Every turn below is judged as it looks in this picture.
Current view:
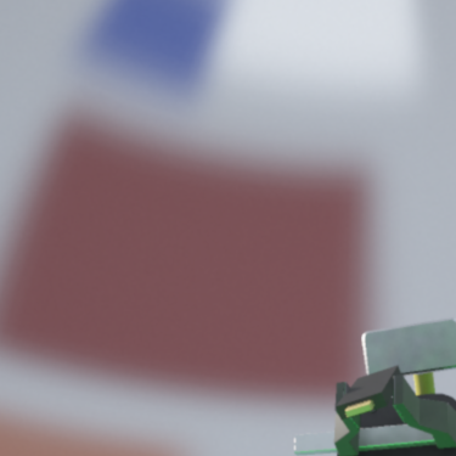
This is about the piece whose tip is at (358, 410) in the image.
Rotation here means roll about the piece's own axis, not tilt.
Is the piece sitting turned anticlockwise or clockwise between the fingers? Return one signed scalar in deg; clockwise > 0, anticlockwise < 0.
-11
